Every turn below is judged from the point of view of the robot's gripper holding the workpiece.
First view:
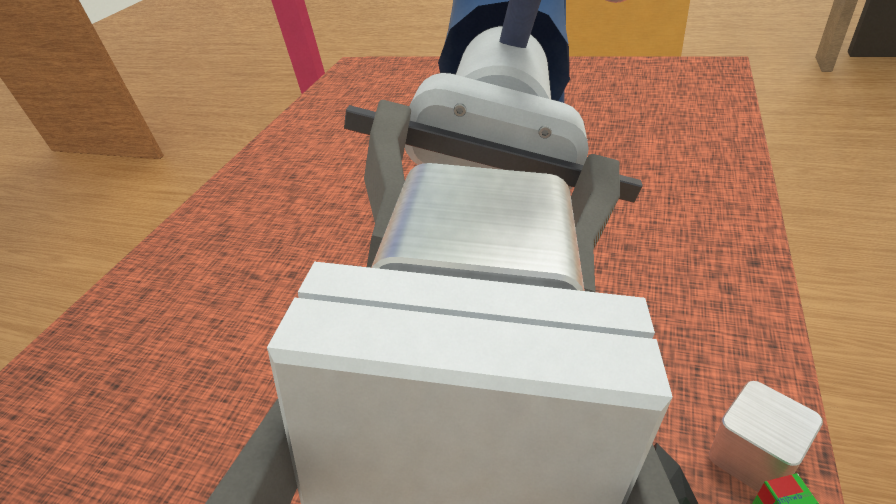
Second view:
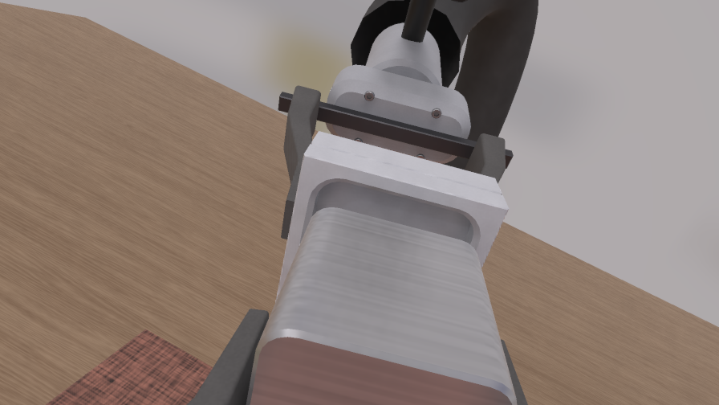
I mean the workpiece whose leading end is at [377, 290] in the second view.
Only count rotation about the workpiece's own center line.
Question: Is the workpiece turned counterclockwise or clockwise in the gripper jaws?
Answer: Clockwise
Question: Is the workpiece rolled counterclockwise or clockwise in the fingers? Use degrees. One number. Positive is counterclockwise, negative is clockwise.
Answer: -10
